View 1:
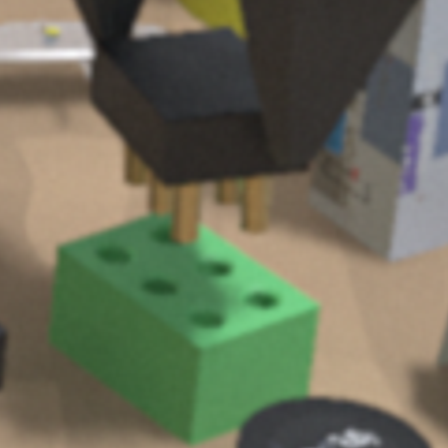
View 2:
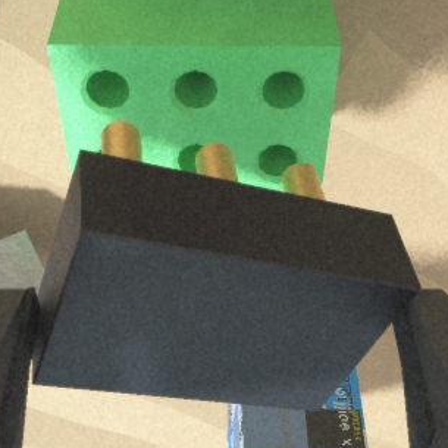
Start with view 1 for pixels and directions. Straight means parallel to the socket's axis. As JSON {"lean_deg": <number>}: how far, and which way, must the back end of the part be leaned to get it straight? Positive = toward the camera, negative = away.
{"lean_deg": 6}
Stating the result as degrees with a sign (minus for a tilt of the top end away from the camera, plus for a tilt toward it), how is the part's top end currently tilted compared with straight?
-6°
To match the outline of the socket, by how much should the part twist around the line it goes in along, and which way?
Anticlockwise, 21°.
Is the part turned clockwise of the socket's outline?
Yes.
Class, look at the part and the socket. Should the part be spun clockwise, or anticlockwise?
anticlockwise
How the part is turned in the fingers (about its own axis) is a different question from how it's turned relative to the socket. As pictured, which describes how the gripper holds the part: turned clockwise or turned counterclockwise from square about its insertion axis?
It's held turned clockwise from square.
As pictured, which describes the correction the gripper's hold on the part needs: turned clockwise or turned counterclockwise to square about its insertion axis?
It needs to be turned counterclockwise.
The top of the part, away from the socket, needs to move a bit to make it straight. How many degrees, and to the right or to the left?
4° to the right
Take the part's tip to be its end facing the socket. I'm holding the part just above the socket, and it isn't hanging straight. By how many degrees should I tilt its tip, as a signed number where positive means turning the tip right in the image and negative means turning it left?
-4°
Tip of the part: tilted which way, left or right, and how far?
4° to the right
